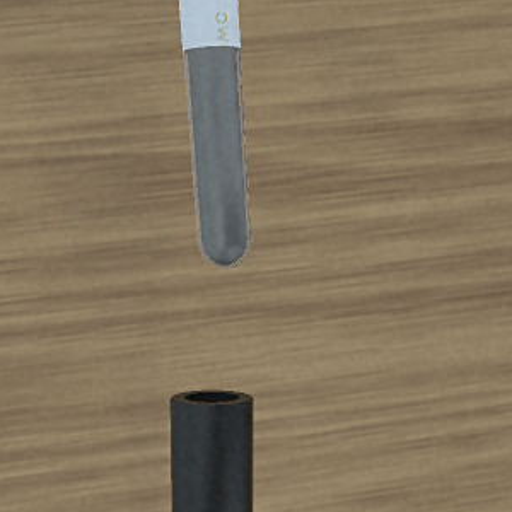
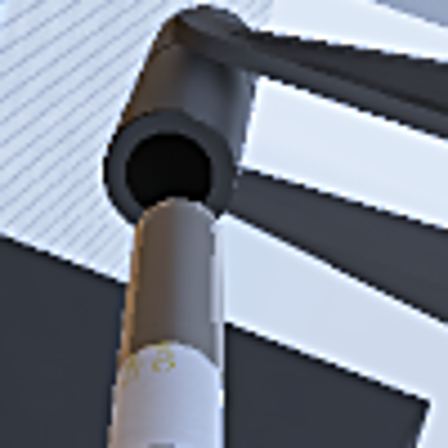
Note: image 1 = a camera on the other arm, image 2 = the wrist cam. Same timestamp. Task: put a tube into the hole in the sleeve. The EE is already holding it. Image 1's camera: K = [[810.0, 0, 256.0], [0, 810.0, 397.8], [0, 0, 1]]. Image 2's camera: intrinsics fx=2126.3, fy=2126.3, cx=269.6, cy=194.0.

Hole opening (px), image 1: (211, 397)
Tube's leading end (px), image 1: (226, 268)
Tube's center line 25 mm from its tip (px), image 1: (218, 146)
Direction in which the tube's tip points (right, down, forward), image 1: [0.06, 0.96, 0.28]
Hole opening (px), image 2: (169, 174)
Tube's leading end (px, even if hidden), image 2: (179, 226)
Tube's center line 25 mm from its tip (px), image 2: (173, 314)
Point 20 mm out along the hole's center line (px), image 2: (154, 219)
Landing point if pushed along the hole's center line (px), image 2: (197, 161)
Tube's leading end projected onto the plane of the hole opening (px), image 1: (226, 399)
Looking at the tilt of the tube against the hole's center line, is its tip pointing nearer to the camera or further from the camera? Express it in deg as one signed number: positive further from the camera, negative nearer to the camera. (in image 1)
5.2
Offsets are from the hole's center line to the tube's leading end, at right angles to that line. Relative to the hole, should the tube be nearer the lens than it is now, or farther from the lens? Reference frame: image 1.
Farther
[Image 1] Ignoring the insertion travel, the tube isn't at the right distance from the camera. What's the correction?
Move it farther from the camera.
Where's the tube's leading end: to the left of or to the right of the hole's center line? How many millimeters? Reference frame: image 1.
3 mm right
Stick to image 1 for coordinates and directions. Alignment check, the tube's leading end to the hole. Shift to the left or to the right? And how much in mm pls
3 mm left
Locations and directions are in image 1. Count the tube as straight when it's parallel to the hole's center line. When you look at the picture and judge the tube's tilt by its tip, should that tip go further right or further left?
The tip should go further left.
